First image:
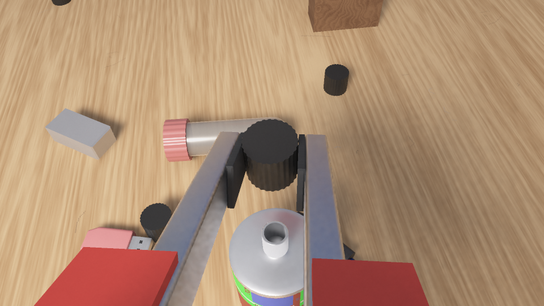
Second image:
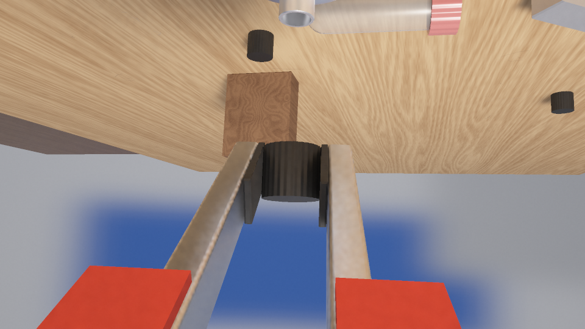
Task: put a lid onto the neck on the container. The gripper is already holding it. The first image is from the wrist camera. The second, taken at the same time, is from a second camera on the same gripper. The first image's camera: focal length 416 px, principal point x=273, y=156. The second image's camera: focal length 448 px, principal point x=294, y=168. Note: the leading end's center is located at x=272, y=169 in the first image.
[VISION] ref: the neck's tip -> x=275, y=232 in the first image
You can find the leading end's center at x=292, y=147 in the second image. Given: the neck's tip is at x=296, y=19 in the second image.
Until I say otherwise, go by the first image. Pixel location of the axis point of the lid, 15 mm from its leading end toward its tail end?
x=270, y=143
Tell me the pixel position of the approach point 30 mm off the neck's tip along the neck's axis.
x=273, y=194
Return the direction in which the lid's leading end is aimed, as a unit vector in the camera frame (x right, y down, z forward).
[0.04, 0.58, 0.81]
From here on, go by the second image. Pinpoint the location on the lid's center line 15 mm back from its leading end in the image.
x=290, y=194
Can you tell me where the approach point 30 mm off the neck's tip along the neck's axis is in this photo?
x=292, y=109
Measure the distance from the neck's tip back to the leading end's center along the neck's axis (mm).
41 mm
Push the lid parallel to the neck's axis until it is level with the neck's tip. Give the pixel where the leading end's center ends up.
x=297, y=24
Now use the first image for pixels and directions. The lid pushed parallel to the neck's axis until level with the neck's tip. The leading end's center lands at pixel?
x=274, y=225
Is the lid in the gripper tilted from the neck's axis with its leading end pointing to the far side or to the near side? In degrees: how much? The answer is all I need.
Far side, 2°
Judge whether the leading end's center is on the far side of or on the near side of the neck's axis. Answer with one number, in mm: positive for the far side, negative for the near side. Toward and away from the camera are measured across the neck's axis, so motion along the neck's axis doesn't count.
3
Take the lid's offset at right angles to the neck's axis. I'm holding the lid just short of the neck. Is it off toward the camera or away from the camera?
It's off away from the camera.
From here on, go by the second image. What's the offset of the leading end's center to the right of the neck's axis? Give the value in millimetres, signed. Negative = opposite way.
0
